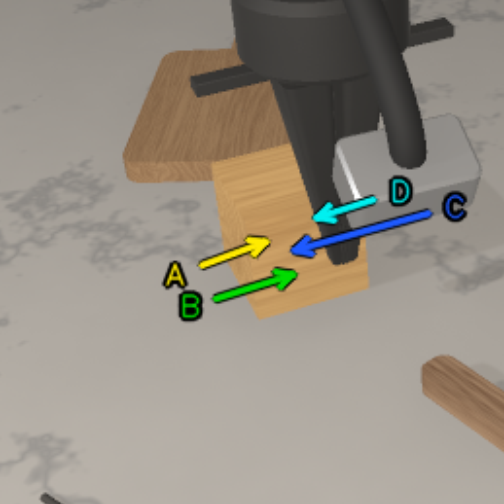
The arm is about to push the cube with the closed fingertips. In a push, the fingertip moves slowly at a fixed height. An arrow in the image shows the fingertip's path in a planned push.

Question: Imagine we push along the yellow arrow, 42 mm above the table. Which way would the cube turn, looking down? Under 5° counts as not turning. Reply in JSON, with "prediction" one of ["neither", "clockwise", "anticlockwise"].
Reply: {"prediction": "anticlockwise"}
